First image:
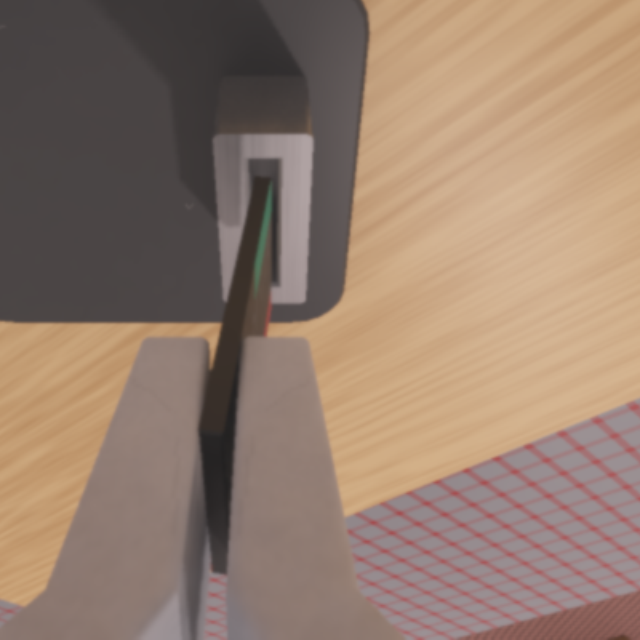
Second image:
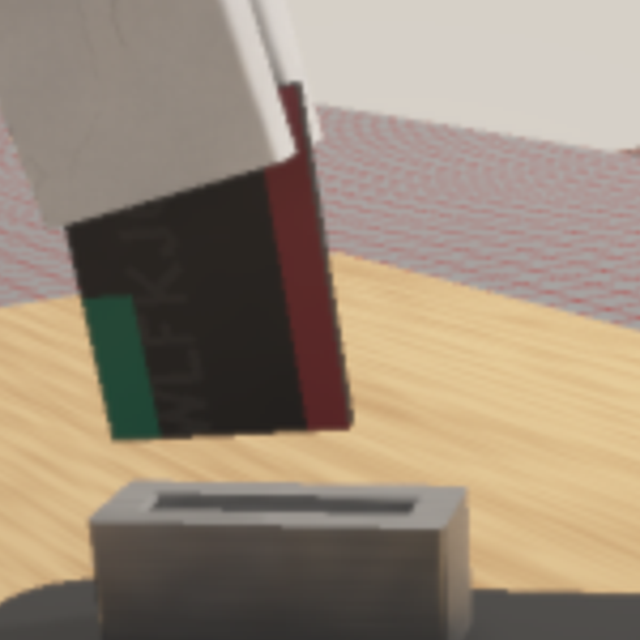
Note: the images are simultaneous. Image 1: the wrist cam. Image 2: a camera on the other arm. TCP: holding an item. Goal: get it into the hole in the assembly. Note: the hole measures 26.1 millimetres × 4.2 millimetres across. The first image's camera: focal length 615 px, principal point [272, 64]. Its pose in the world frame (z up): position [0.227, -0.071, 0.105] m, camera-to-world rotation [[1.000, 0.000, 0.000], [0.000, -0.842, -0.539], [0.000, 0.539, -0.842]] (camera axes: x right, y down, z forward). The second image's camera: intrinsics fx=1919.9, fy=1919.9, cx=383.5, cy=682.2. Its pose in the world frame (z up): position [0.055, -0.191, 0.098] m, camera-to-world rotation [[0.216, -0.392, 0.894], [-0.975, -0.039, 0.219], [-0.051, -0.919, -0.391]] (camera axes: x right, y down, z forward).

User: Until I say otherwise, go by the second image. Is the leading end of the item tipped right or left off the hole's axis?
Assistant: right
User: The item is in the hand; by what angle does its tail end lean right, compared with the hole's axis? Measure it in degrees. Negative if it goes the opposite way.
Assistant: -5
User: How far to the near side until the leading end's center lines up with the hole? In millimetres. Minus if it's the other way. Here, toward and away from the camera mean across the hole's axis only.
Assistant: 1
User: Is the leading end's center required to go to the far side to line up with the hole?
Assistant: no
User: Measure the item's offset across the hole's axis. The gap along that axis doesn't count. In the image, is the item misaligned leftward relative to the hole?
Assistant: Yes
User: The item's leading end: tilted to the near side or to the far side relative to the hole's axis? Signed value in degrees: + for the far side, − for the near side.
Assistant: 6
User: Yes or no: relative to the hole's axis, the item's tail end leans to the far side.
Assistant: no
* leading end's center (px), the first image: [263, 245]
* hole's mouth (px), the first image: [263, 227]
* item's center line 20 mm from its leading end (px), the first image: [238, 385]
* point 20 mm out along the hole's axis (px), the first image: [262, 355]
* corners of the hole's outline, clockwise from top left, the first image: [247, 160], [278, 160], [277, 285], [251, 285]
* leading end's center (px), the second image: [232, 432]
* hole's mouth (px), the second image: [278, 503]
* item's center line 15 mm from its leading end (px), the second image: [203, 282]
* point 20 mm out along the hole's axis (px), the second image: [263, 298]
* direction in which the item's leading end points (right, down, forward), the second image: [0.14, 0.87, 0.48]
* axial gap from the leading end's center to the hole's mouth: 7 mm
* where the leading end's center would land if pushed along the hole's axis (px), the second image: [238, 502]
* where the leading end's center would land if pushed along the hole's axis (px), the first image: [264, 207]
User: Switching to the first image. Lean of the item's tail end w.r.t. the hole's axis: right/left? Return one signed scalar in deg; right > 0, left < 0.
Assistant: -7
